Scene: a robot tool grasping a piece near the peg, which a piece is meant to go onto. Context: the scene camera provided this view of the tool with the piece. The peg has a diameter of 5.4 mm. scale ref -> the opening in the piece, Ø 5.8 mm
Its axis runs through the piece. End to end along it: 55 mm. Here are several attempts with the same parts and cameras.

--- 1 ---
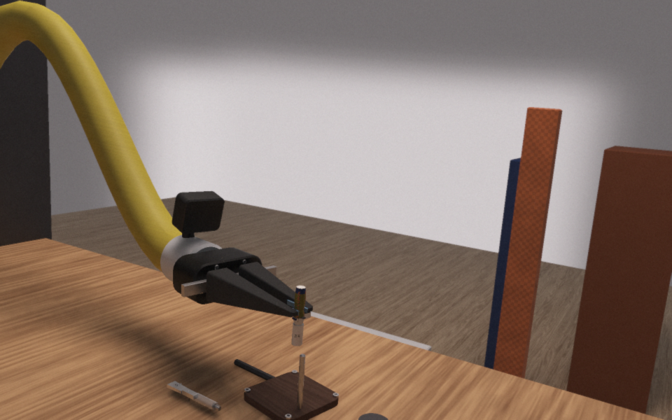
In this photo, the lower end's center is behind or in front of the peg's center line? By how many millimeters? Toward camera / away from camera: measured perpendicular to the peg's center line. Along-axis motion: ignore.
In front, 3.7 mm

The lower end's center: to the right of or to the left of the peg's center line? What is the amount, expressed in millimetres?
Left, 6.0 mm
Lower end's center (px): (296, 344)
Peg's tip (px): (302, 354)
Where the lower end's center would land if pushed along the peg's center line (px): (296, 355)
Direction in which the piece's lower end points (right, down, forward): [-0.08, 0.98, 0.19]
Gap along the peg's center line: 11.7 mm

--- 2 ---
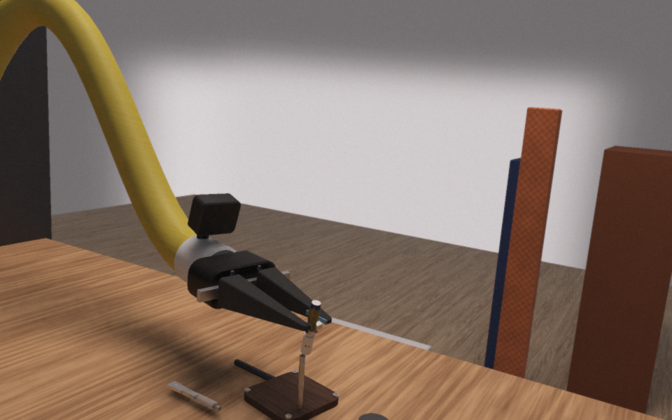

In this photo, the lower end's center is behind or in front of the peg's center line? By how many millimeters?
Behind, 0.4 mm

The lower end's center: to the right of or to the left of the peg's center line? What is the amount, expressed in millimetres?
Right, 2.6 mm
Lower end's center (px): (305, 351)
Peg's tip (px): (302, 354)
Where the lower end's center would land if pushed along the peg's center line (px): (305, 354)
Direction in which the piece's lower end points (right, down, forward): [-0.19, 0.89, 0.41]
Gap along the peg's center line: 2.8 mm

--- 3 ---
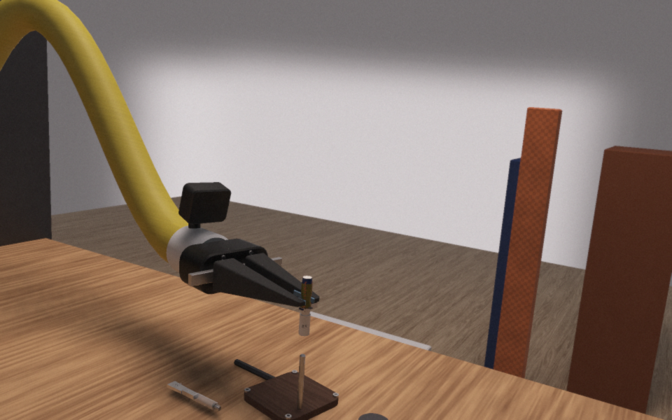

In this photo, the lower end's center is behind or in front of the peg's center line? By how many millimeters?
0.0 mm

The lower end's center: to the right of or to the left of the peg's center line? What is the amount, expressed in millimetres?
0.0 mm
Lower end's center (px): (303, 334)
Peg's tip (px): (302, 354)
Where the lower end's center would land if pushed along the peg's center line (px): (302, 354)
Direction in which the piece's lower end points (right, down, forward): [-0.07, 0.98, 0.19]
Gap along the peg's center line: 20.0 mm

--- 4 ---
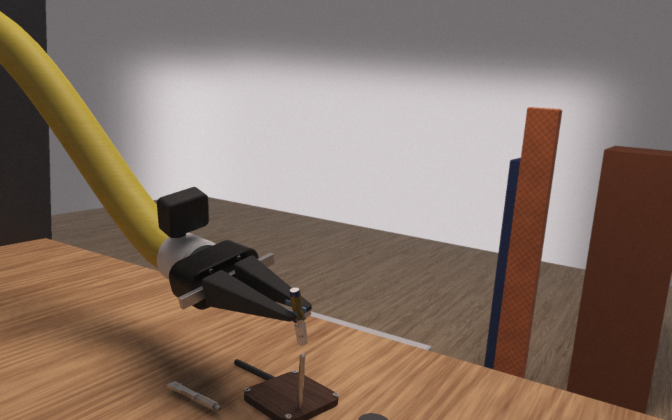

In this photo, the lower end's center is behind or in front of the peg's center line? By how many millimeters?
In front, 8.5 mm

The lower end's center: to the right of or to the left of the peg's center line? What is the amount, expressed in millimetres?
Left, 0.6 mm
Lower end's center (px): (302, 342)
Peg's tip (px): (302, 354)
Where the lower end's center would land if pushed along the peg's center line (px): (301, 358)
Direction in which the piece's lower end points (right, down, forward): [0.11, 0.92, 0.36]
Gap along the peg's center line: 15.5 mm

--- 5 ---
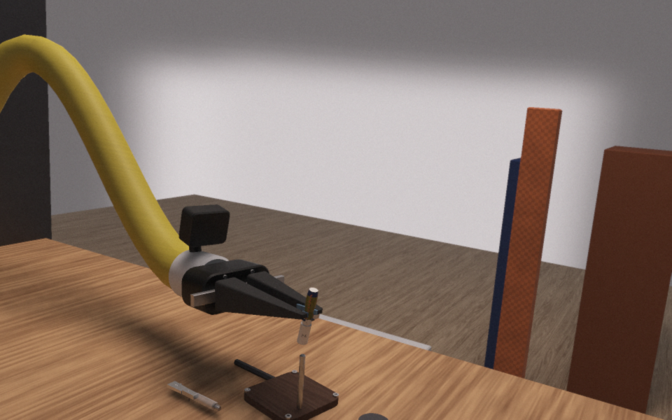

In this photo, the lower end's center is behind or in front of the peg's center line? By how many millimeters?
Behind, 1.3 mm

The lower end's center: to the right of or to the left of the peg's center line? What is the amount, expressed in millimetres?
Left, 1.2 mm
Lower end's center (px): (302, 342)
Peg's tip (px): (302, 354)
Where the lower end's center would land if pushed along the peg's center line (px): (301, 353)
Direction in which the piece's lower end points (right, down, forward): [-0.21, 0.93, 0.32]
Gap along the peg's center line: 11.7 mm

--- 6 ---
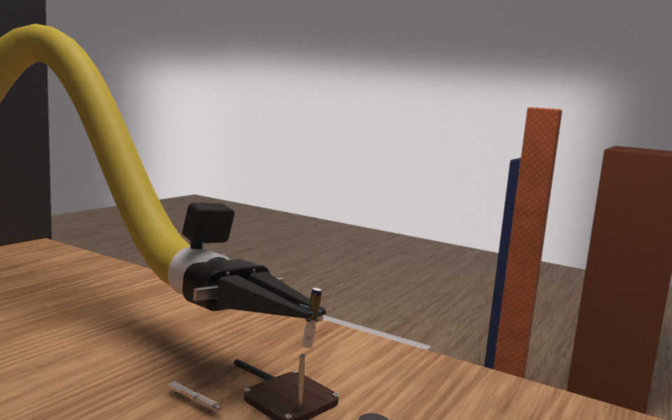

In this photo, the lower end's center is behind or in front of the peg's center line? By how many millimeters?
Behind, 0.7 mm

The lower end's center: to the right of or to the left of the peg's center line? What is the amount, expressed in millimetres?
Right, 3.6 mm
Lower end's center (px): (307, 346)
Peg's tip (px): (302, 354)
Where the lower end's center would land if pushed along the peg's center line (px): (306, 354)
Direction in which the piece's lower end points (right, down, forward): [-0.17, 0.98, 0.12]
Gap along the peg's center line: 8.1 mm

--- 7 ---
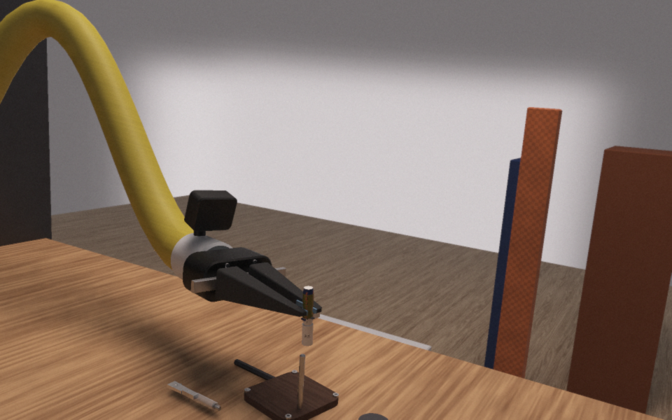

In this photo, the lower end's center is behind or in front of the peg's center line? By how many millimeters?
In front, 3.2 mm

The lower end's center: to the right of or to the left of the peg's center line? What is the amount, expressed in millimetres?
Right, 3.6 mm
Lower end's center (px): (307, 343)
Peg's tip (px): (302, 354)
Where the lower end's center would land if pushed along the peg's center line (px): (306, 356)
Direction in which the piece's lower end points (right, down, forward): [-0.03, 0.97, 0.23]
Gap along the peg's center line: 12.1 mm

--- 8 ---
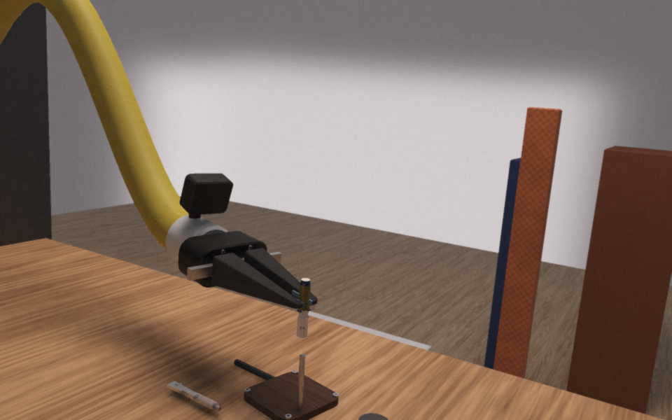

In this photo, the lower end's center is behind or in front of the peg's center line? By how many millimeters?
Behind, 2.1 mm

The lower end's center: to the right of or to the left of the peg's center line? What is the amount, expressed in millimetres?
Left, 1.8 mm
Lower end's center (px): (301, 335)
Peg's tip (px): (302, 354)
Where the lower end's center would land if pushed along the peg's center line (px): (300, 353)
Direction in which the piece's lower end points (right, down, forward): [-0.07, 0.98, 0.21]
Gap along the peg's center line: 17.3 mm
